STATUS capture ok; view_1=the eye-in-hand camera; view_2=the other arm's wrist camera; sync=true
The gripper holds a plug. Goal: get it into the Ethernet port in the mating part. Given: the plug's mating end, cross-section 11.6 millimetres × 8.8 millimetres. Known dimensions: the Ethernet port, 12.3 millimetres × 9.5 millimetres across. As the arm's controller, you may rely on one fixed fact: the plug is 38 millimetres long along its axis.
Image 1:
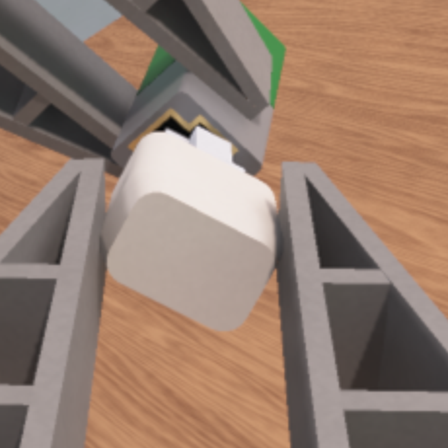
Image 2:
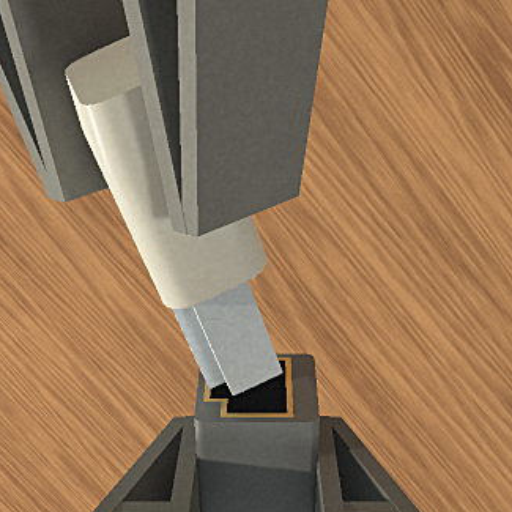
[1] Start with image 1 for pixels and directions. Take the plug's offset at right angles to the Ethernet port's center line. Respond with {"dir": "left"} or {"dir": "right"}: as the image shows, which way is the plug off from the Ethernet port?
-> {"dir": "right"}

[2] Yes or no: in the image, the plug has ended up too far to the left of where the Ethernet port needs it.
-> No

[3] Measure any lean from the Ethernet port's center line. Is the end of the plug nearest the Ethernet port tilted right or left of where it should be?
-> left

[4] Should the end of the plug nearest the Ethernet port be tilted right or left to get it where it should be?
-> right

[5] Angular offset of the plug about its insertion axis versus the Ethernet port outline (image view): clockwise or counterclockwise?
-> counterclockwise

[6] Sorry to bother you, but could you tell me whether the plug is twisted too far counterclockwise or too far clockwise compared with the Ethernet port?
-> Counterclockwise

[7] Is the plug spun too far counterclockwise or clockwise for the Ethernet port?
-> Counterclockwise

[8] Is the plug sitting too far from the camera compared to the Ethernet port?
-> No

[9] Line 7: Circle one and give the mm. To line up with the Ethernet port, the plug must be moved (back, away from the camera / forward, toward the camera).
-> Back, away from the camera, 0.9 mm

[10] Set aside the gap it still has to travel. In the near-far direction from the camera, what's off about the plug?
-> It's too near the camera.

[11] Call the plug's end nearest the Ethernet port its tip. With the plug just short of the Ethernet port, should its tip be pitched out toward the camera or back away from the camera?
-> Out toward the camera
